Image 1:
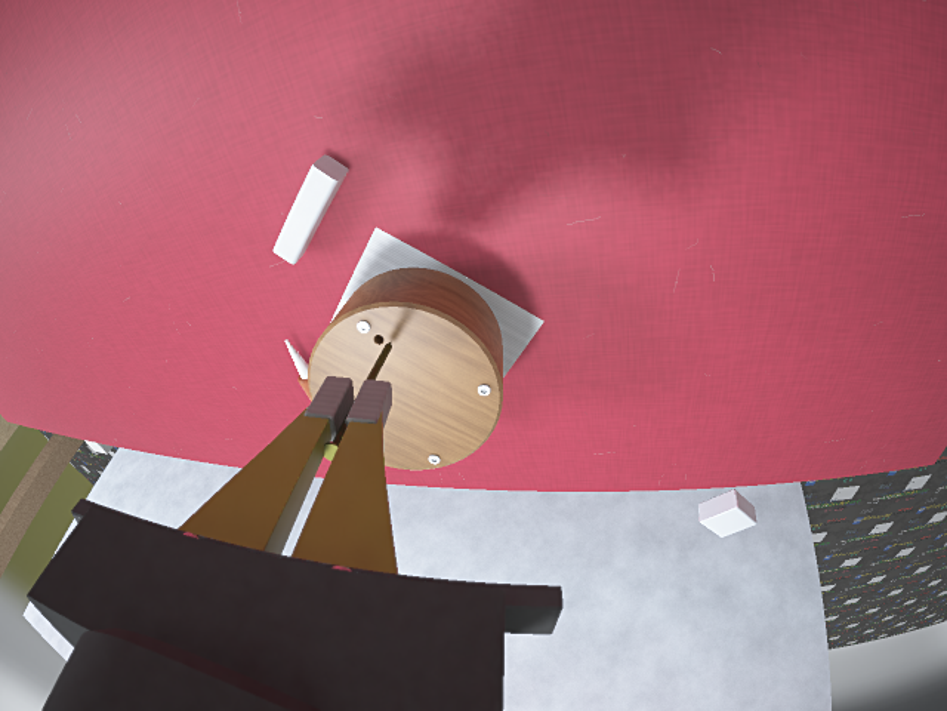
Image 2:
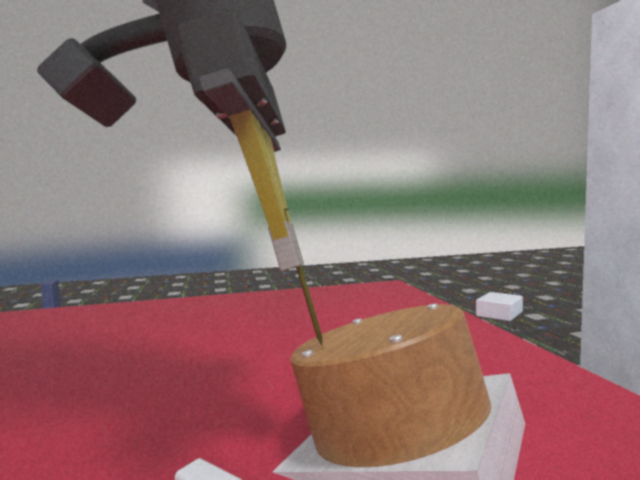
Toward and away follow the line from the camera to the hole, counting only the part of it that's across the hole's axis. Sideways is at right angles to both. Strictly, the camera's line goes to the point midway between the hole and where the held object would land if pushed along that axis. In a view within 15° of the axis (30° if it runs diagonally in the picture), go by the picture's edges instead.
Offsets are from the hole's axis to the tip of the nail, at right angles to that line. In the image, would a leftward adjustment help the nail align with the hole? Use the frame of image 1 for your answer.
Yes

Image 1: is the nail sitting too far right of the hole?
yes

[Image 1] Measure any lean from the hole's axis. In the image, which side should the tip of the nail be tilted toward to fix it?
Left
